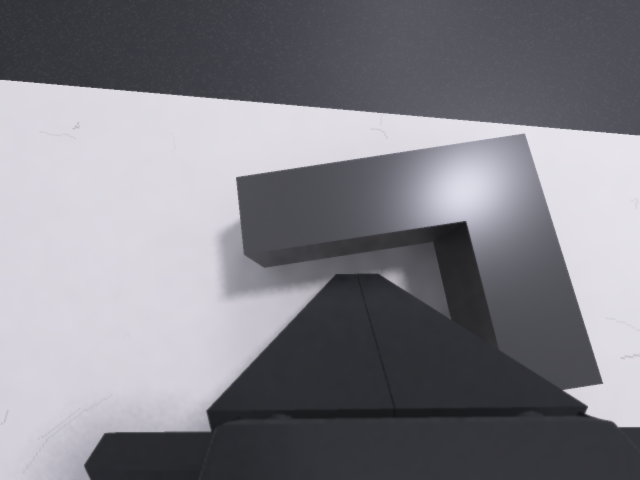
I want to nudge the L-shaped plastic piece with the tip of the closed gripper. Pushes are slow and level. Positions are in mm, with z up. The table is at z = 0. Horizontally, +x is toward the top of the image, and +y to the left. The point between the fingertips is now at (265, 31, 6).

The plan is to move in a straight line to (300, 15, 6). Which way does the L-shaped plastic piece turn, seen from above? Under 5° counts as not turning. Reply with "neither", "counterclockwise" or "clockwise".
clockwise

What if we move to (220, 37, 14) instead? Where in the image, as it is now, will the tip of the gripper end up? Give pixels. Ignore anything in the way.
(340, 430)

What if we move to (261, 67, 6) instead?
(253, 291)

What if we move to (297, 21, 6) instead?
(382, 191)
